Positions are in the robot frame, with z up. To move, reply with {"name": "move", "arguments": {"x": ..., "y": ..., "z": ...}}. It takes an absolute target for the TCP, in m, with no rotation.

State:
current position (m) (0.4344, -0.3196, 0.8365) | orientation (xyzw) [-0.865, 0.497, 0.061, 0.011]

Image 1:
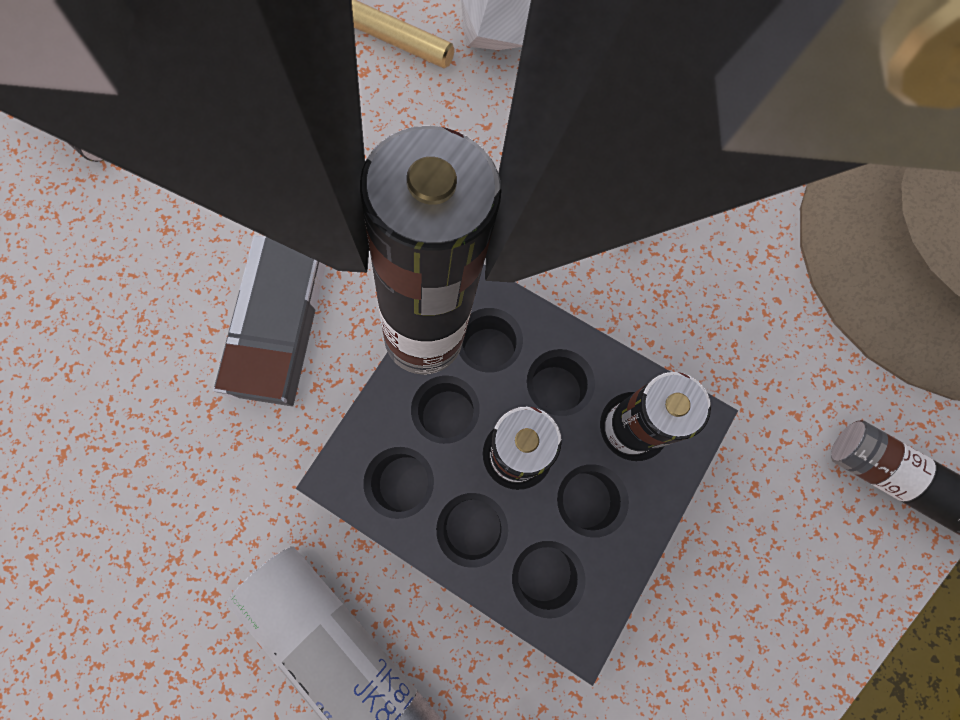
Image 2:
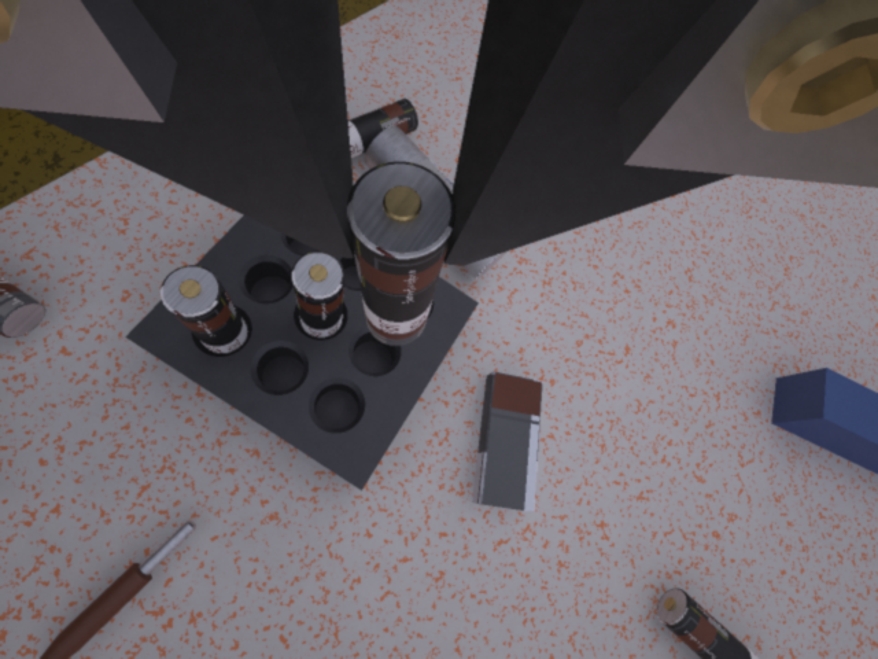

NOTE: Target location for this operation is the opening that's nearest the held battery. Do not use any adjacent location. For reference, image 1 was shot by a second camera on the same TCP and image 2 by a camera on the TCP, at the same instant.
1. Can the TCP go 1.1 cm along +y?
{"name": "move", "arguments": {"x": 0.4344, "y": -0.3086, "z": 0.8365}}
